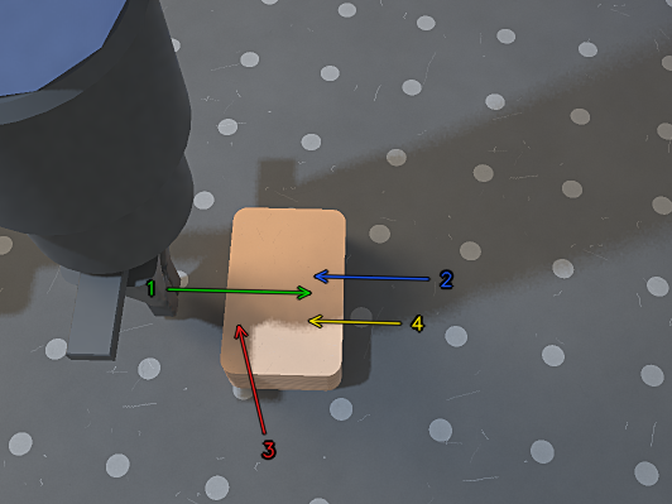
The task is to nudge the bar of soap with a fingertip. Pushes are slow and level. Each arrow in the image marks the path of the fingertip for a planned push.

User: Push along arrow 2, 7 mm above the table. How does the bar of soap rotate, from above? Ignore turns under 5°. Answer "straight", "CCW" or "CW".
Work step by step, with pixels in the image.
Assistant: The push goes from [428, 279] to [316, 276].
In the image, it goes mostly left.
The center of mass is at [287, 297]. Projected to the push's height, it's at [287, 302].
The push's line passes above the center of mass.
Pushing left, above the center of mass, turns it counterclockwise.
Answer: CCW
